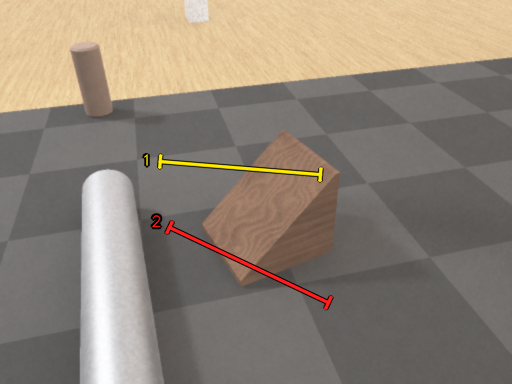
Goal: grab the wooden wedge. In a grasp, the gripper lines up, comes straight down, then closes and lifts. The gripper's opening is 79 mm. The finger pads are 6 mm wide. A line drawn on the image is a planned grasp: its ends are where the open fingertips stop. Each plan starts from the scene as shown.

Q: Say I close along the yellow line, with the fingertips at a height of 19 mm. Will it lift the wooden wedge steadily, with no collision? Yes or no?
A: No

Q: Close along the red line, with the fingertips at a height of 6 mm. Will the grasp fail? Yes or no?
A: Yes

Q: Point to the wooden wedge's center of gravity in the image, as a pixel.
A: [277, 210]
